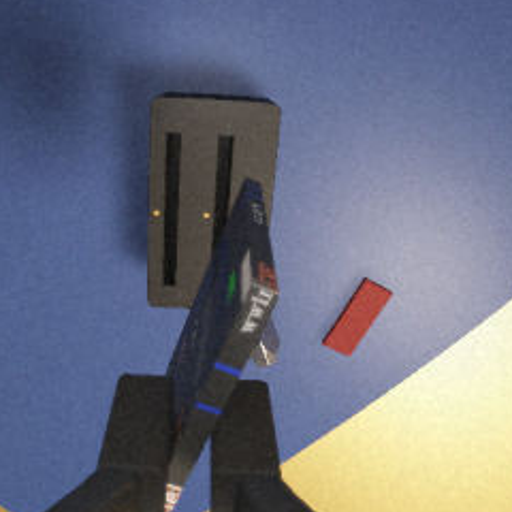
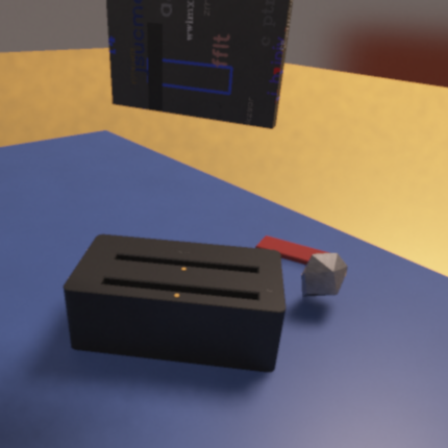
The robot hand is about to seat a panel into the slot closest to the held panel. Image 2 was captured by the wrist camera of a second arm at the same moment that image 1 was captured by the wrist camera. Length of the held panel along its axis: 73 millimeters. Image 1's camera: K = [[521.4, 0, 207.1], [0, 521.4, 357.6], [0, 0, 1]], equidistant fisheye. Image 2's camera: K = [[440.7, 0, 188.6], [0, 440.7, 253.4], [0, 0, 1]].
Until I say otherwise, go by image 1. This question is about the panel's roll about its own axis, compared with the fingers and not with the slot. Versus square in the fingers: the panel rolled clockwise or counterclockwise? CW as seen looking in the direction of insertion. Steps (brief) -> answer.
Across its leading end, its midline runs from (202, 278) to (217, 283)
Square in the fingers, that would run from (202, 280) to (217, 281)
So it's rolled about 17° clockwise
=> clockwise

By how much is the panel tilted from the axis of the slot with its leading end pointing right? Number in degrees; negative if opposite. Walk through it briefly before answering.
Leading end at (210, 281)
50 mm back along its center line: (198, 376)
If it were straight, that would be at (206, 377)
The difference has a component of 8.4 px left
At about 4.68 px/mm, that's 8.4 / 4.68 = 1.8 mm
Its tail end leans asin(1.8 / 50) = 2° that way, so its leading end points right
=> 2

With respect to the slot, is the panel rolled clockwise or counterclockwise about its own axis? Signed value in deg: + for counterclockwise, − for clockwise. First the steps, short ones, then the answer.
Across its leading end, its midline runs from (202, 278) to (217, 283)
Matched to the slot, that would run from (202, 280) to (217, 281)
So it's rolled about 17° clockwise
=> -17
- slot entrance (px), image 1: (220, 215)
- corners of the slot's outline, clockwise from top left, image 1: (219, 136), (232, 137), (221, 288), (210, 288)
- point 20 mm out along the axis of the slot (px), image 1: (221, 230)
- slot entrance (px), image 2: (185, 262)
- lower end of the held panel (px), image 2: (189, 114)
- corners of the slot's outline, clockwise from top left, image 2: (116, 253), (257, 266), (258, 272), (113, 258)
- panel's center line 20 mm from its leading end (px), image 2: (191, 58)
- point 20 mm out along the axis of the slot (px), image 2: (186, 224)
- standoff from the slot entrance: 68.2 mm
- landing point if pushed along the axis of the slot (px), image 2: (184, 266)
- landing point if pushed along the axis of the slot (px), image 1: (212, 215)
